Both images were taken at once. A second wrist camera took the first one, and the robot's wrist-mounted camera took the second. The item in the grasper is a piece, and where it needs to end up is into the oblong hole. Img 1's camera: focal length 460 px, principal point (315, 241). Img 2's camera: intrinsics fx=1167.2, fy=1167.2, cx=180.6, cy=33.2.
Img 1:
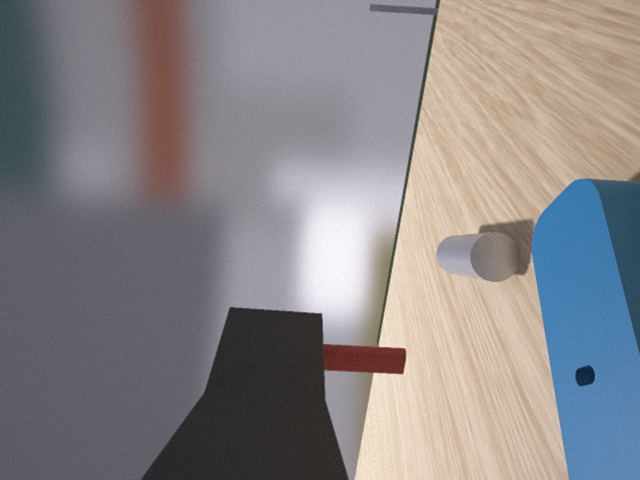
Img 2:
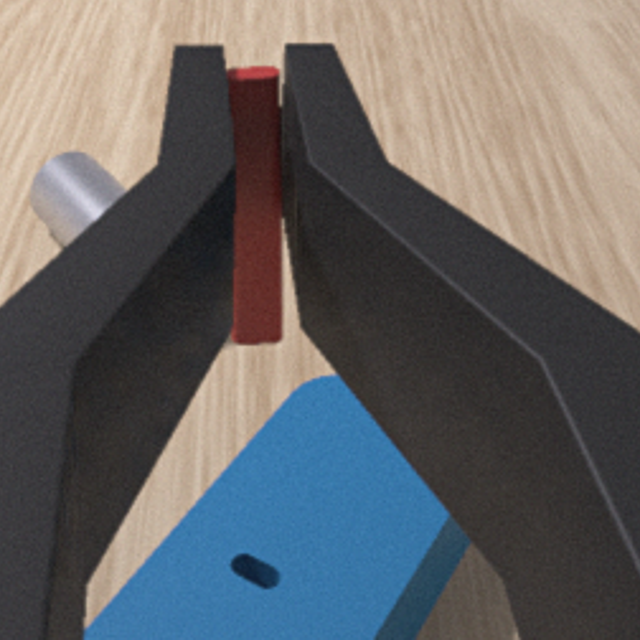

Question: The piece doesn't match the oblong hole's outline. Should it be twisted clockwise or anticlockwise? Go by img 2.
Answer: clockwise
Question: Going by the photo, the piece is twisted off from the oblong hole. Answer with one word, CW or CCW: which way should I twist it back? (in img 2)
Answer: CW
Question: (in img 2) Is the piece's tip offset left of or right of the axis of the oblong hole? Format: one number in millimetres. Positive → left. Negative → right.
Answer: -0.6
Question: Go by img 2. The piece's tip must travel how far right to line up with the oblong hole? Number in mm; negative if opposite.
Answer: -0.6
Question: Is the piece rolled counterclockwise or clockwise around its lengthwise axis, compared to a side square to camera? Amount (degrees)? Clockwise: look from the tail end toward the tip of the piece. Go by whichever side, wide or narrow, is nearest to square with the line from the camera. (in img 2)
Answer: counterclockwise, 3°
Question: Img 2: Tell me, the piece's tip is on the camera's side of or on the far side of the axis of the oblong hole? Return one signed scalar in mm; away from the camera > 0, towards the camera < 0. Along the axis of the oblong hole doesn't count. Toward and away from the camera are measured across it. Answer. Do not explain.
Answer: 0.7
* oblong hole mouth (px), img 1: (584, 376)
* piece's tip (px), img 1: (404, 361)
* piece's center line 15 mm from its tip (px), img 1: (340, 358)
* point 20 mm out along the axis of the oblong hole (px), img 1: (500, 370)
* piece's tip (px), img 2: (257, 337)
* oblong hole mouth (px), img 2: (255, 571)
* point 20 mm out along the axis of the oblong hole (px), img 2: (254, 469)
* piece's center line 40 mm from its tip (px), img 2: (251, 72)
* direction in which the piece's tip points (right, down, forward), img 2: [0.04, 0.91, 0.41]
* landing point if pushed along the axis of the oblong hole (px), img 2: (259, 567)
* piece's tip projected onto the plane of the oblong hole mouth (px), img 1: (584, 372)
